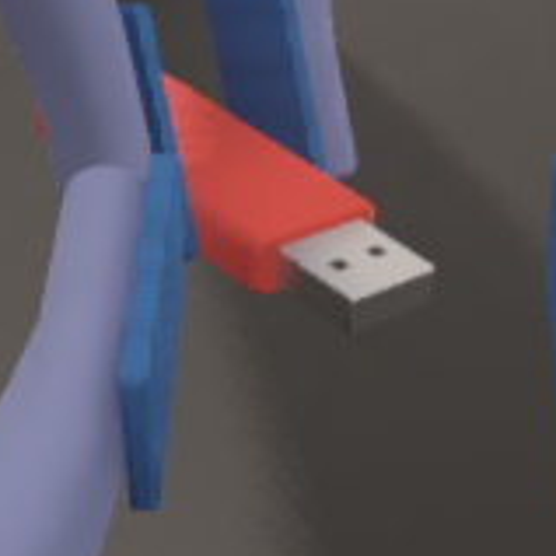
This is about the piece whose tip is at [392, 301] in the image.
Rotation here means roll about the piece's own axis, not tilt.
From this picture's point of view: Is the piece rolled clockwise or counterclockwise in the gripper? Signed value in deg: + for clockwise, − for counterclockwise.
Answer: 0
